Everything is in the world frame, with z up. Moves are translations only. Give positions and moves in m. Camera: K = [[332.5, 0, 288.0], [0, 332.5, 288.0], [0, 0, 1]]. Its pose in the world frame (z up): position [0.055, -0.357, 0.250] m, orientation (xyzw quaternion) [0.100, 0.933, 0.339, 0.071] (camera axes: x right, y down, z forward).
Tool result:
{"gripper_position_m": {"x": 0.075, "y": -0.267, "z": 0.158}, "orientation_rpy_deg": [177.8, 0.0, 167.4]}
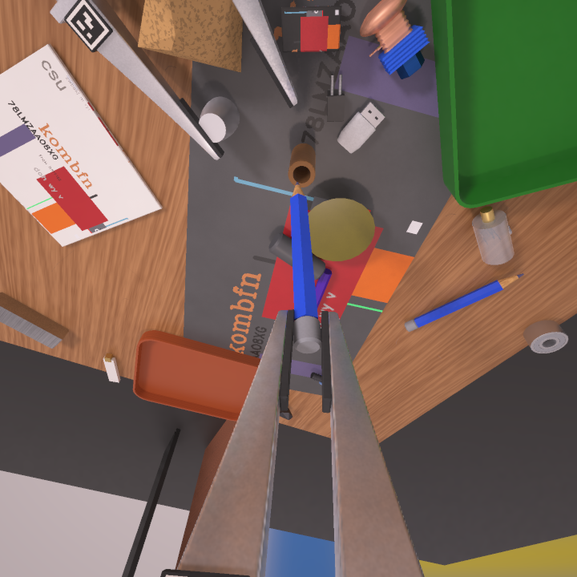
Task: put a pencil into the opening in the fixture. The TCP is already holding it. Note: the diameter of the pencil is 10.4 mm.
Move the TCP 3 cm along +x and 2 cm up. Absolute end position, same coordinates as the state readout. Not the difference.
{"x": 0.105, "y": -0.267, "z": 0.178}
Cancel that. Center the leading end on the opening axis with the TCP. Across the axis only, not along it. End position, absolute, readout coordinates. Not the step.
{"x": 0.074, "y": -0.262, "z": 0.158}
